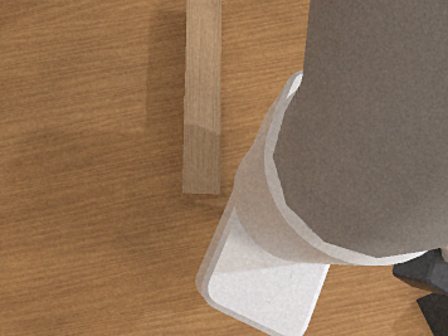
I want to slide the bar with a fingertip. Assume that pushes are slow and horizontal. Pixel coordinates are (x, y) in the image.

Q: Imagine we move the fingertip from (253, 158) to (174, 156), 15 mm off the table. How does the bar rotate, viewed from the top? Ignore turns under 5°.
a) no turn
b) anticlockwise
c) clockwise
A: c
